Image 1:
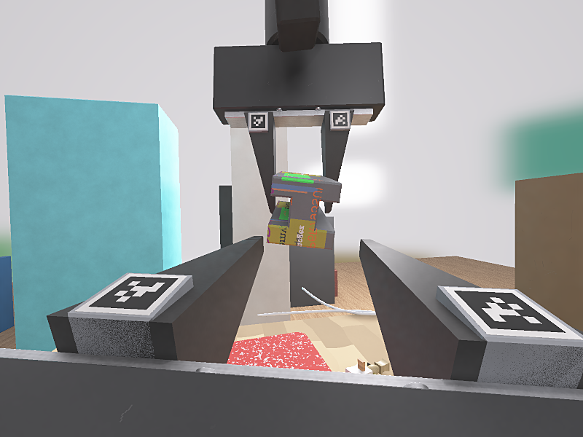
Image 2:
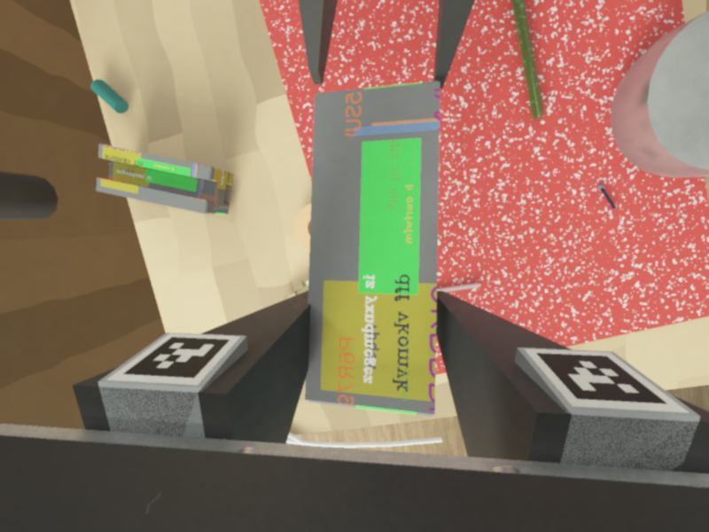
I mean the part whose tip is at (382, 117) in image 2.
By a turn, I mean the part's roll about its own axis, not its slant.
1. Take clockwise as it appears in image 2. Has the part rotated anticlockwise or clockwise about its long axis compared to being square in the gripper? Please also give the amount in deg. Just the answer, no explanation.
7° anticlockwise
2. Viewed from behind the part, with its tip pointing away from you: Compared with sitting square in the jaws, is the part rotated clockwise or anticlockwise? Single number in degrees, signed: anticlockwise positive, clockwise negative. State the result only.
7
